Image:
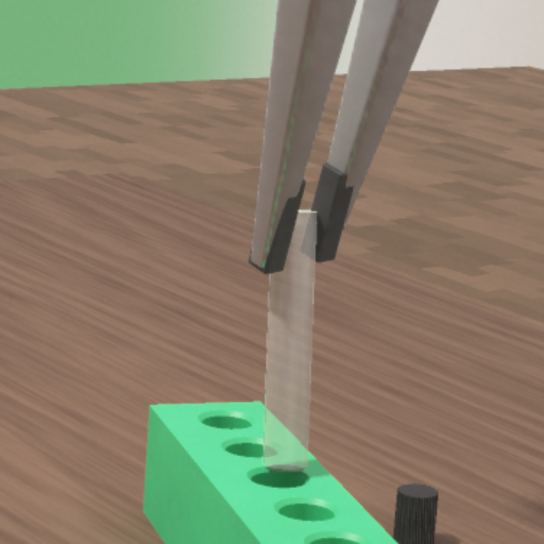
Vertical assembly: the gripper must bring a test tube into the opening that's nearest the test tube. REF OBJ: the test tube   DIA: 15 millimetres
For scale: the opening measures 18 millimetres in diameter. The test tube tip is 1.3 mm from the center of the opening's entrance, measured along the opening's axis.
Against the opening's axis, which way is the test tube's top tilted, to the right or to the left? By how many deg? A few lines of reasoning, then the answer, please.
Lower end at [285, 468]
50 mm back along its center line: [290, 318]
If it were straight, that would be at [296, 323]
The difference has a component of 6.0 px to the left
At about 3.04 px/mm, that's 6.0 / 3.04 = 2.0 mm
Its top leans asin(2.0 / 50) = 2° that way, so its lower end points to the right
Answer: Left, 2°
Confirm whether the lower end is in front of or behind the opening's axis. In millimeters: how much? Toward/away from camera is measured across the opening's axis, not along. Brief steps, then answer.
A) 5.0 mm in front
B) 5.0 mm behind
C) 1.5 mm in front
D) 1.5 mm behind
Lower end at [285, 468], opening at [278, 476]
Gap along the axis ≈ 1.3 mm
Pushed straight in, it lands at [284, 472]
Its miss has a component of 5.1 px away from the viewer
Scale that way ≈ 1.02 px/mm
Offset = 5.1 / 1.02 = 5.0 mm
Answer: B
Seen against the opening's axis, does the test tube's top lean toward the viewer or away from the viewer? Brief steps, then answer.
If it were straight, the test tube would be seen about 71° from end-on
It's seen about 81° from end-on
Its top leans 81 - 71 = 10° away from the viewer, so its lower end points toward the viewer
Answer: Away
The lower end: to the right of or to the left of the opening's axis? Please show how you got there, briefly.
Lower end at [285, 468], opening at [278, 476]
Gap along the axis ≈ 1.3 mm
Pushed straight in, it lands at [284, 472]
Its miss has a component of 6.2 px to the right
Scale that way ≈ 3.02 px/mm
Offset = 6.2 / 3.02 = 2.1 mm
Answer: Right
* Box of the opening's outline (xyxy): [251, 467, 305, 486]
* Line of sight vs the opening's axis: 70°
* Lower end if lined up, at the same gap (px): [278, 473]
